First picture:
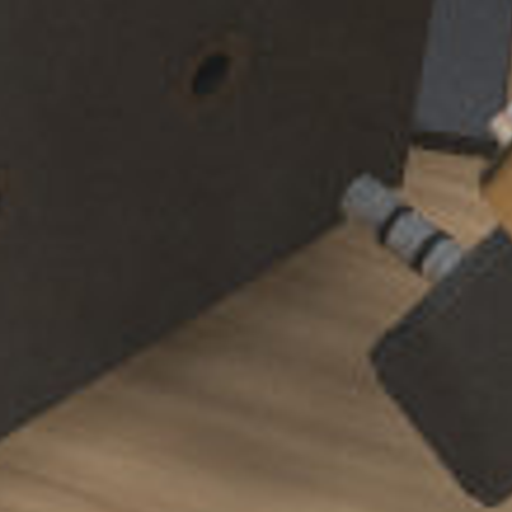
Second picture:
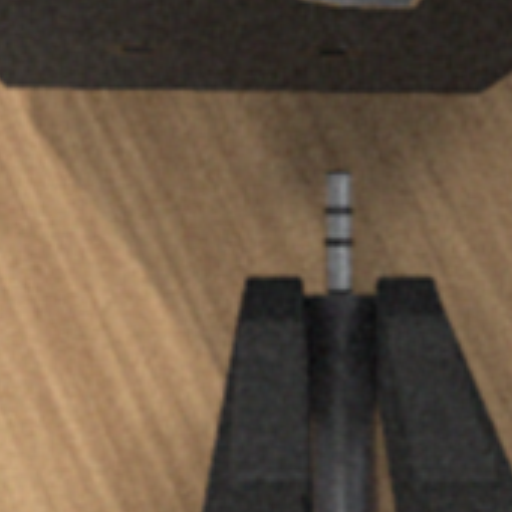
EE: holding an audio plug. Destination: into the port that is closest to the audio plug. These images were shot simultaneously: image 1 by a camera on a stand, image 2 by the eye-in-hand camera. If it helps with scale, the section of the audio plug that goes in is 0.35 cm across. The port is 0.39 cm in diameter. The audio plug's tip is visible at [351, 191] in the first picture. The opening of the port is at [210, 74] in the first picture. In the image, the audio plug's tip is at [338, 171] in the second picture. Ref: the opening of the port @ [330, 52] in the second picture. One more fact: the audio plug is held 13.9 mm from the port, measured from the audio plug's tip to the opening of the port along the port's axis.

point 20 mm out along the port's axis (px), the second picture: [331, 223]
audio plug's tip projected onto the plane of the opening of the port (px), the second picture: [337, 56]
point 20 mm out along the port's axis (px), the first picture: [405, 225]
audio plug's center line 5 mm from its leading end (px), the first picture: [401, 230]
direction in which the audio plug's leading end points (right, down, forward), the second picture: [0.00, -0.98, 0.19]
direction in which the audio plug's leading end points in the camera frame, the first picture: [-0.67, -0.56, 0.49]
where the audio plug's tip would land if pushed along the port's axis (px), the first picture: [218, 87]
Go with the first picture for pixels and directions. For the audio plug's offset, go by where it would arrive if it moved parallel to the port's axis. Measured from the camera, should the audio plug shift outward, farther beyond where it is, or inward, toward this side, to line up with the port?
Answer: Inward
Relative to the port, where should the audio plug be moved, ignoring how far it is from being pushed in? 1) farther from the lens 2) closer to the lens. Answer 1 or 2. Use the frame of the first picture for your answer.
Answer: 2
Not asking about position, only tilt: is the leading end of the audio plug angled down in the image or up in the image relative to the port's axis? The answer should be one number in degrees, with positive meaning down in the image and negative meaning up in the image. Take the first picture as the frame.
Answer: 0
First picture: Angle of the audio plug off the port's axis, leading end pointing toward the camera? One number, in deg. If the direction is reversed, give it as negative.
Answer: 0
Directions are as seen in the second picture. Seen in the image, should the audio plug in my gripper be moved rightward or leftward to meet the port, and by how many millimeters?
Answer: Leftward, 0.8 mm
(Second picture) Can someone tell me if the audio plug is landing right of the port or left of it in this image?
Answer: It's landing right of it.
